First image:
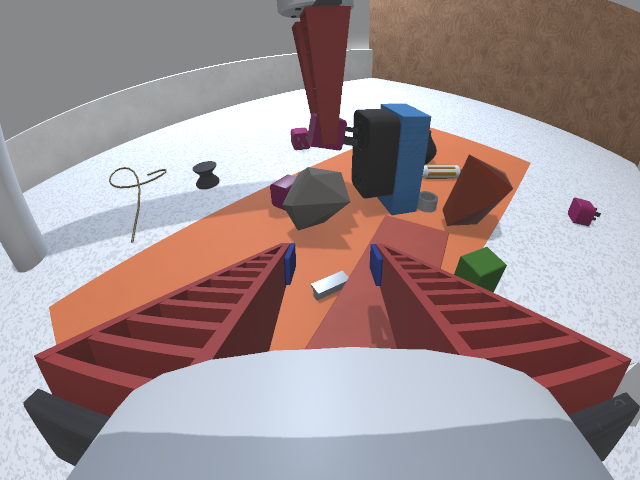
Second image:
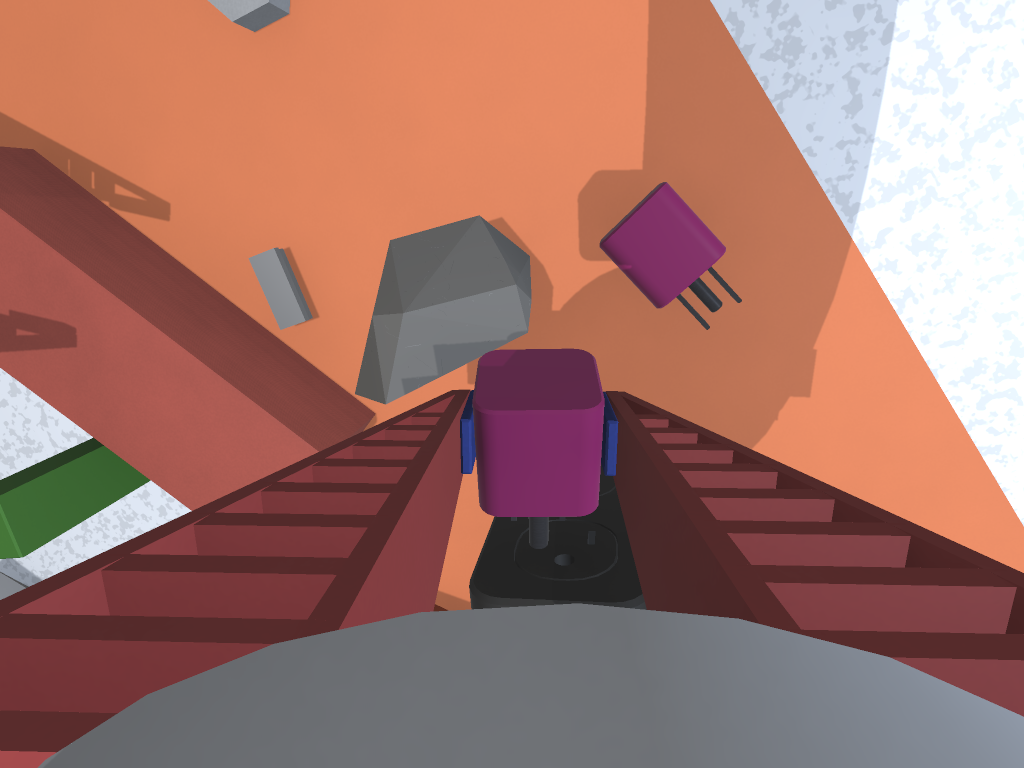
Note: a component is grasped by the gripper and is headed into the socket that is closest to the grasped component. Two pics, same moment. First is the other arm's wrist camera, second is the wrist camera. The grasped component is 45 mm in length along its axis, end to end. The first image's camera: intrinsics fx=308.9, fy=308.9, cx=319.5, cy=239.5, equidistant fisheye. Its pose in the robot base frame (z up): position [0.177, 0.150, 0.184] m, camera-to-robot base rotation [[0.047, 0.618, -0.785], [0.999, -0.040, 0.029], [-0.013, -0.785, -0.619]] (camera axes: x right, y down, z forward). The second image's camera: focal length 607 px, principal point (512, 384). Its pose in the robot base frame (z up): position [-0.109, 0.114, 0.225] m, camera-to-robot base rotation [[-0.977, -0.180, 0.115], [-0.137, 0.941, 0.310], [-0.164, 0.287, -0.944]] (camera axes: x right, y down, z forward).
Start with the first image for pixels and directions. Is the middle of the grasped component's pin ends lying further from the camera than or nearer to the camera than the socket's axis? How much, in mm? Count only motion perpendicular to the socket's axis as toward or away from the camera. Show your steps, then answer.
The first image: leading end at (356, 136), socket at (360, 135)
The second image: leading end at (538, 527), socket at (566, 547)
Let g be the gap along the axis, d the offset away from the first image's camera, and s the offset downward in the first image
s ≈ 0.9 mm
In the first image it looks 3.7 mm out along the axis: 0.93 g + 0.36 d = 3.7
In the second image it looks -7.0 mm across the axis (right is positive): 0.97 d - 0.24 s = -7.0
Solving: g = 6.7 mm, d = -7.0 mm
Final answer: nearer, 7.0 mm

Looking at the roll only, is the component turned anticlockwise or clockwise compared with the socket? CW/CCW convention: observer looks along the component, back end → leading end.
anticlockwise

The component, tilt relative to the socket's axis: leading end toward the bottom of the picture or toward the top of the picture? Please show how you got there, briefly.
Leading end at (356, 136)
30 mm back along its center line: (326, 131)
If it were straight, that would be at (326, 139)
The difference has a component of 7.5 px toward the top of the picture
At about 1.06 px/mm, that's 7.5 / 1.06 = 7.1 mm
Its back end leans asin(7.1 / 30) = 14° that way, so its leading end points toward the bottom of the picture
Final answer: down
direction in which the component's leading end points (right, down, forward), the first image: [0.96, 0.06, 0.26]
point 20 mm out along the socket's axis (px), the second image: (562, 477)
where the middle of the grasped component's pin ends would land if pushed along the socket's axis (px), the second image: (539, 549)
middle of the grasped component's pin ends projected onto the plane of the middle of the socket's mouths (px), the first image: (362, 136)

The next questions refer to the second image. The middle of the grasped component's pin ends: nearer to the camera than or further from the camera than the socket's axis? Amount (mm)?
nearer, 0.6 mm
